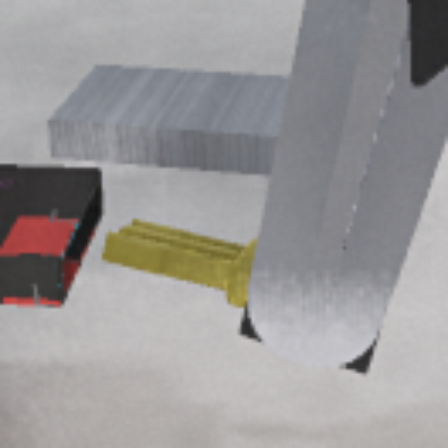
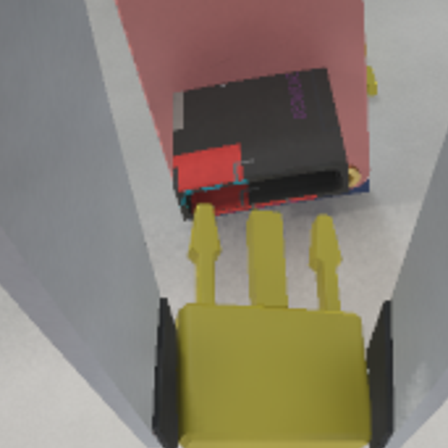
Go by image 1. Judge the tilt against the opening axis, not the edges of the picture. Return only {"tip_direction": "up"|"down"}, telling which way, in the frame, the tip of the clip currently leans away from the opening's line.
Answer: {"tip_direction": "up"}
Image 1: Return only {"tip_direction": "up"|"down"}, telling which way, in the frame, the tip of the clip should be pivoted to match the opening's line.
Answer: {"tip_direction": "down"}
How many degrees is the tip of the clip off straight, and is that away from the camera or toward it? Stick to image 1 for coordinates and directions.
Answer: 2°, toward the camera
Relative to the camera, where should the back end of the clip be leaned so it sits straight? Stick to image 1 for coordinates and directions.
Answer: Toward the camera
